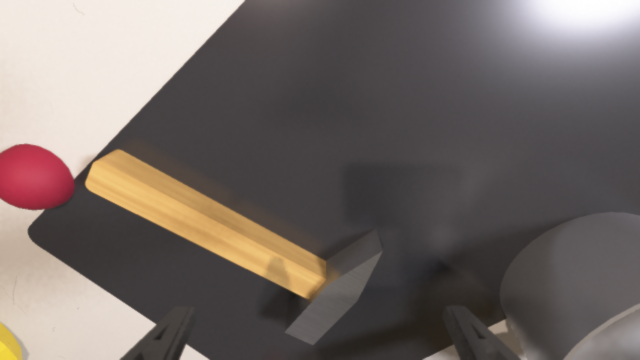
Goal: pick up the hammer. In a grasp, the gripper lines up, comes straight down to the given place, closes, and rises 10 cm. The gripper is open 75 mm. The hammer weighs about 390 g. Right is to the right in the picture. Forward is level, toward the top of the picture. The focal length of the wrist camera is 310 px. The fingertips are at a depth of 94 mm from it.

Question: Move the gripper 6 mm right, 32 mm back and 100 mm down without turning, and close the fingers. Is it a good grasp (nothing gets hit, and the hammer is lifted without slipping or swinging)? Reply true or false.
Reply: false
